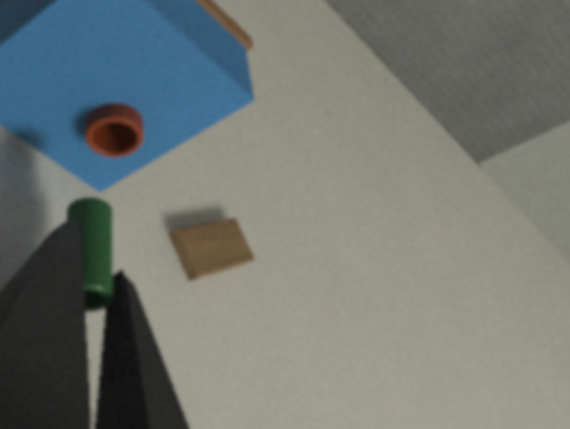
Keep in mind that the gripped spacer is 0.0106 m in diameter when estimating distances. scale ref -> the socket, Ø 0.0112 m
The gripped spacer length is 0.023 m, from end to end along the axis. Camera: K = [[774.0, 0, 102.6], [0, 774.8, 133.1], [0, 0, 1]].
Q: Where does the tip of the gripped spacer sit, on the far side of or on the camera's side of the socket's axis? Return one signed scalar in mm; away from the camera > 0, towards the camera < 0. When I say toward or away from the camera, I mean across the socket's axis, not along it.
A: 2.2

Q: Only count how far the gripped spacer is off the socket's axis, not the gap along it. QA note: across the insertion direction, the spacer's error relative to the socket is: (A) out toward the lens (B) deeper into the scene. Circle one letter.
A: B

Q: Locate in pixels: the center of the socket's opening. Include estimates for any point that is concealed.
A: (114, 138)

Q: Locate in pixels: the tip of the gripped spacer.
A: (89, 211)

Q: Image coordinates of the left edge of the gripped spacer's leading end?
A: (66, 211)

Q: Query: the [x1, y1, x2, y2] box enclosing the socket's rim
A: [91, 123, 136, 154]

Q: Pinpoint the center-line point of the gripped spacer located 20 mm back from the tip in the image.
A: (87, 286)

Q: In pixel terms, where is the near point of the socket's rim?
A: (115, 123)

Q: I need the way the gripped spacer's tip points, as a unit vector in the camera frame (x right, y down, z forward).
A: [0.01, -0.72, 0.69]

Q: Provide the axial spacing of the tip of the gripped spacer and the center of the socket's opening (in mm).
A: 21.2 mm

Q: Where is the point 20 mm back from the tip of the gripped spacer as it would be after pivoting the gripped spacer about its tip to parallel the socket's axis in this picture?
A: (86, 286)

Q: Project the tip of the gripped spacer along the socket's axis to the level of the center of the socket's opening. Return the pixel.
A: (92, 144)

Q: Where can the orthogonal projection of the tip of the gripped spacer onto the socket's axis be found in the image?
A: (113, 206)

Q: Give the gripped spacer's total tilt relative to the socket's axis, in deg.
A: 0 degrees
